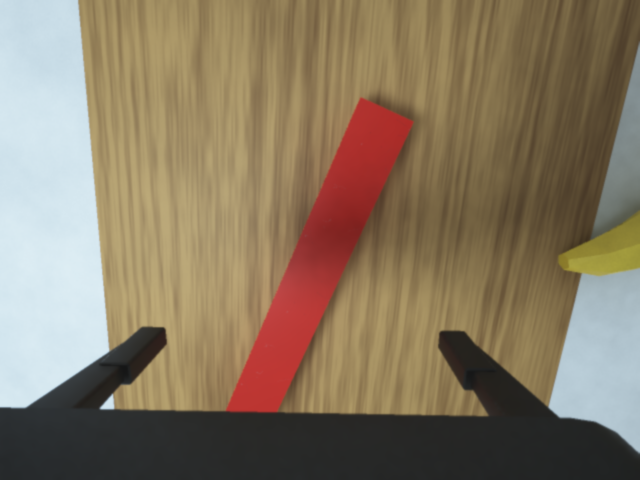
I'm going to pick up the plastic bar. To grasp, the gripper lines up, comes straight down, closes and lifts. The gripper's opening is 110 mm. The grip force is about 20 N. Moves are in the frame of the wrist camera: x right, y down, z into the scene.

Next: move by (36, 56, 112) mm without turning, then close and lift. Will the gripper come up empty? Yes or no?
Yes
